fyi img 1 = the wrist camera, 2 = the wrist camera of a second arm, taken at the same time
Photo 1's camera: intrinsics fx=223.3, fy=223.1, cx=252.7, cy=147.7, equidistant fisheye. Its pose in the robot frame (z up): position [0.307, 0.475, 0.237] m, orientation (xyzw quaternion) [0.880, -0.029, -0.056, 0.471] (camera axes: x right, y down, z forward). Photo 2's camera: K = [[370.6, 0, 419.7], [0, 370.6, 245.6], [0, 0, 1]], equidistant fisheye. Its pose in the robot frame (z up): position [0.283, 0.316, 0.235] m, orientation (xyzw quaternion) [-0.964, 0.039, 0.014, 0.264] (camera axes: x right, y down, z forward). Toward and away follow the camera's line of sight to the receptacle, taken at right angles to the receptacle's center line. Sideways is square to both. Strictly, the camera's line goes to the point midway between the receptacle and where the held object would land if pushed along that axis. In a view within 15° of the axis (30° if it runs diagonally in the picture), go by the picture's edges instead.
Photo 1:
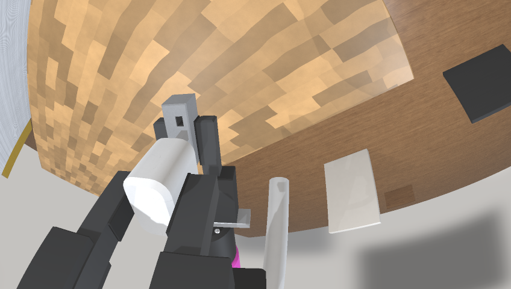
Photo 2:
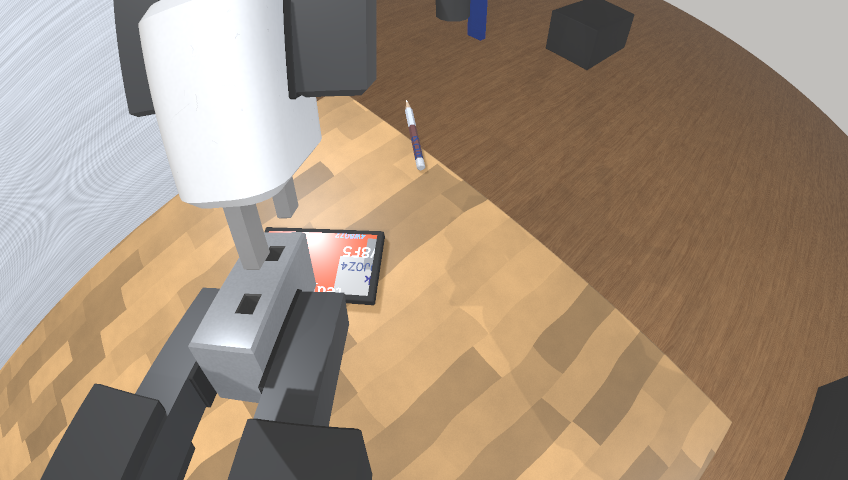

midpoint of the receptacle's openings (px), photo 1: [182, 135]
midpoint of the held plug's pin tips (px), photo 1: [187, 149]
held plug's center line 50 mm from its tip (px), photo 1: [155, 204]
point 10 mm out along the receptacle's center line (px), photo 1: [177, 142]
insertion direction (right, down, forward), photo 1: [0.04, -0.52, 0.85]
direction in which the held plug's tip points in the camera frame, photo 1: [0.08, -0.51, 0.86]
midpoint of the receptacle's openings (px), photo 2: [261, 276]
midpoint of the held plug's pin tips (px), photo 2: [274, 235]
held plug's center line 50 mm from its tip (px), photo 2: [230, 22]
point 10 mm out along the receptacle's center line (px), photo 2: [252, 246]
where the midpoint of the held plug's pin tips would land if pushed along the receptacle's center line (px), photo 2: [286, 282]
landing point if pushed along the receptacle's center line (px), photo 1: [193, 138]

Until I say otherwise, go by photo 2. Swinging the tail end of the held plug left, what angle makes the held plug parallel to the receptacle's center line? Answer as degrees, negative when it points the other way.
-2

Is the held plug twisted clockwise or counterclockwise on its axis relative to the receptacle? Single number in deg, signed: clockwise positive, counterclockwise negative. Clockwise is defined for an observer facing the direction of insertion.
2

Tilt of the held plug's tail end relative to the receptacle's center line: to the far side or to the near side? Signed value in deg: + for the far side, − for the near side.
2

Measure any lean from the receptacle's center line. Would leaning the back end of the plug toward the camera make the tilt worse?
No

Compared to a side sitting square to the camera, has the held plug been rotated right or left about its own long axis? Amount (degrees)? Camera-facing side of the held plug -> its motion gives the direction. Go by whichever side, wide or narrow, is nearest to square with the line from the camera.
left, 29 degrees

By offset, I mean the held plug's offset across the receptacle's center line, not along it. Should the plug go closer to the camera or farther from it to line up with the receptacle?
Farther

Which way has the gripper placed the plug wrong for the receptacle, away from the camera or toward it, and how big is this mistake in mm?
Toward the camera, 6.1 mm.

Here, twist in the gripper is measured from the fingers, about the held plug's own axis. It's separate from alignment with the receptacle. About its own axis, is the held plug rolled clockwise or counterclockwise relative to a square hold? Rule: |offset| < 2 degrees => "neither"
neither
